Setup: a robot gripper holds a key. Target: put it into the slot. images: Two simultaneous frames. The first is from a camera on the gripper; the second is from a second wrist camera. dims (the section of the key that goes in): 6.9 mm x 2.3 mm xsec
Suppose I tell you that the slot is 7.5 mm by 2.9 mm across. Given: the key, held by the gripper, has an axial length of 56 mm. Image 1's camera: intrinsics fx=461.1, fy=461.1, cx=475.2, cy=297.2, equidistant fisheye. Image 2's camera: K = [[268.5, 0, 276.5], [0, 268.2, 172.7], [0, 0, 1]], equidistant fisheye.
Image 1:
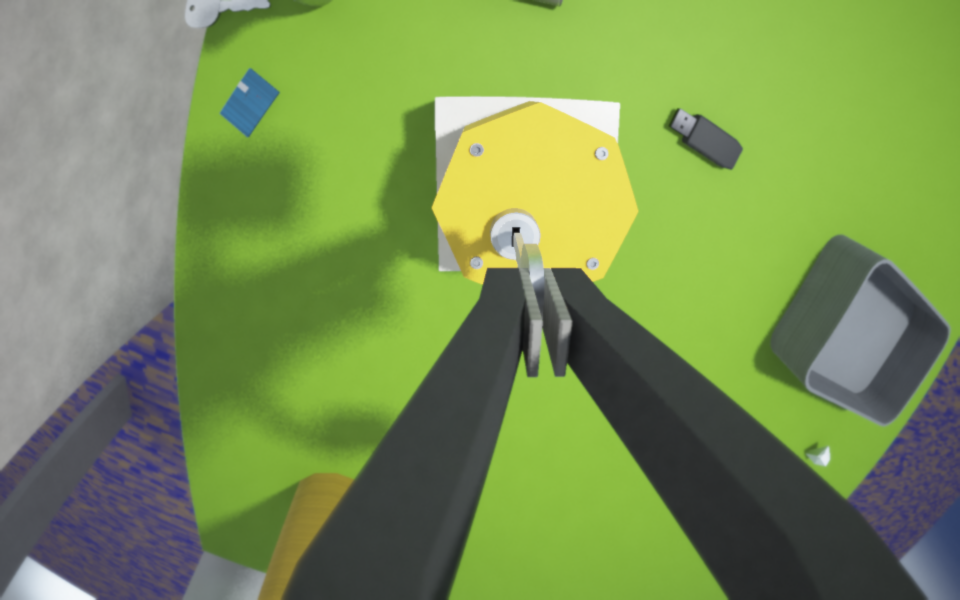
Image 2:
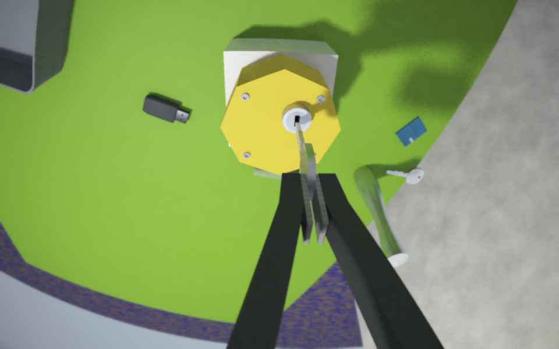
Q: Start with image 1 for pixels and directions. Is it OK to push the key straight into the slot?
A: Yes. It's lined up and straight, so slide it straight in.
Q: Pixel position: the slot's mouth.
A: [515, 237]
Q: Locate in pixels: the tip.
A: [516, 239]
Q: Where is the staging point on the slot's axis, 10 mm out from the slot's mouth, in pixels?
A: [518, 246]
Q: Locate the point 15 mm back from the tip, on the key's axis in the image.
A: [520, 254]
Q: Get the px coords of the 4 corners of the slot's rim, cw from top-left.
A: [511, 226], [520, 226], [519, 247], [511, 247]
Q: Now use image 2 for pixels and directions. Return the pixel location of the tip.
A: [297, 123]
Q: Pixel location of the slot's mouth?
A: [296, 121]
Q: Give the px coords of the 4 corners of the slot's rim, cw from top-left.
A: [294, 115], [299, 115], [298, 126], [294, 126]
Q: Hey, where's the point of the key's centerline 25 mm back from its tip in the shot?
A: [302, 148]
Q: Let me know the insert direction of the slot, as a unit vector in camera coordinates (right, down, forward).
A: [-0.03, -0.64, 0.77]
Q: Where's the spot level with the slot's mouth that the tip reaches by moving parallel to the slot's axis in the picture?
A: [296, 121]
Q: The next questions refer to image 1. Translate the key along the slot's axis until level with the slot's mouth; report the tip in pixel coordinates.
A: [515, 236]
